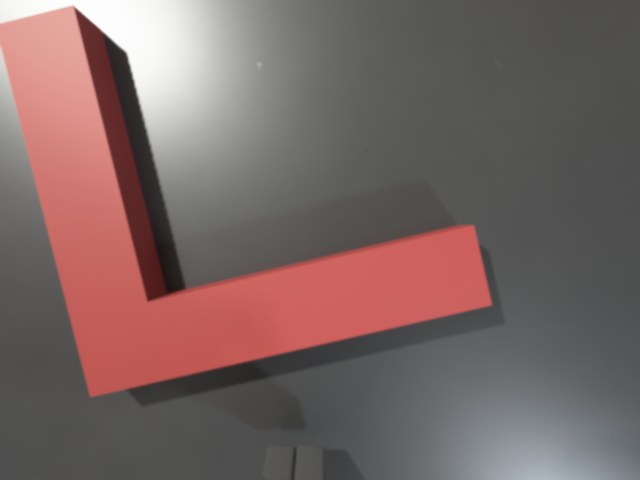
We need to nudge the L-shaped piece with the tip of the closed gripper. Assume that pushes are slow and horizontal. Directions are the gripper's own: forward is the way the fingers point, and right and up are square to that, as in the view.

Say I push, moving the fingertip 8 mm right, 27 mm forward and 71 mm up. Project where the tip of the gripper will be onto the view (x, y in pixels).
[323, 216]

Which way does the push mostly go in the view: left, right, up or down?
up

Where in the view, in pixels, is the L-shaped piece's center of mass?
[199, 248]

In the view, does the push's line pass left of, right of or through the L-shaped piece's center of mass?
Right of it

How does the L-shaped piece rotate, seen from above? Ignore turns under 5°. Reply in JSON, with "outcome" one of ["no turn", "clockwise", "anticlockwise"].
{"outcome": "anticlockwise"}
